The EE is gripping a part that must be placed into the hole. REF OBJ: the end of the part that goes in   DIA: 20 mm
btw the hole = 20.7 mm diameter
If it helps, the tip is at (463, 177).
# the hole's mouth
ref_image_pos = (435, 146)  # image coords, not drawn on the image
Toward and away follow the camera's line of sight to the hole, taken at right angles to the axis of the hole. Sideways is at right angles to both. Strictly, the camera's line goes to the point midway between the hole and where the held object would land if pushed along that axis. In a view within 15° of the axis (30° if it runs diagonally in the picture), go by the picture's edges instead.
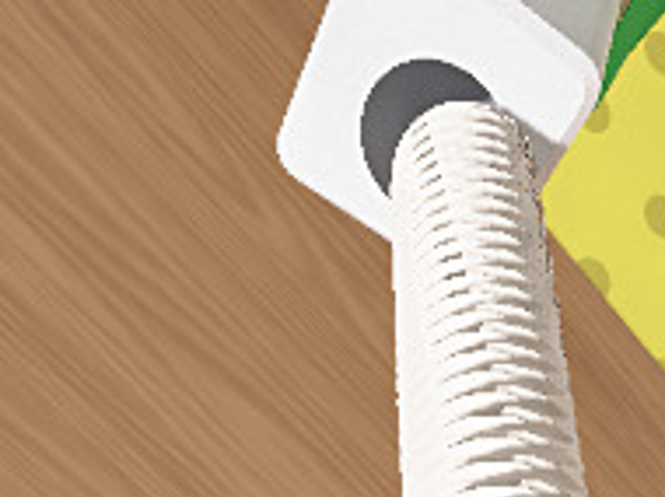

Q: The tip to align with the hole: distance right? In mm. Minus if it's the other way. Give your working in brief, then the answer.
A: Tip at (463, 177), hole at (435, 146)
Gap along the axis ≈ 2.2 mm
Pushed straight in, it lands at (466, 168)
Its miss has a component of 37.5 px right
Scale that way ≈ 7.71 px/mm
Offset = 37.5 / 7.71 = 4.9 mm
Final answer: -4.9

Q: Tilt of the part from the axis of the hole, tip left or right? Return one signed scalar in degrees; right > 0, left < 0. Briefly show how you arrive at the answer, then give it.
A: Tip at (463, 177)
50 mm back along its center line: (487, 423)
If it were straight, that would be at (382, 415)
The difference has a component of 100.0 px right
At about 9.16 px/mm, that's 100.0 / 9.16 = 10.9 mm
Its tail end leans asin(10.9 / 50) = 13° that way, so its tip points left
Final answer: -13

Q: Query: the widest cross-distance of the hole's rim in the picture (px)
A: 170

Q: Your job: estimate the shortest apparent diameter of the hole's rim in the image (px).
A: 145

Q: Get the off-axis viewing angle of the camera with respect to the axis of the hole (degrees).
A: 29

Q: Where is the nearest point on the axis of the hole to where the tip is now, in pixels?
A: (431, 154)
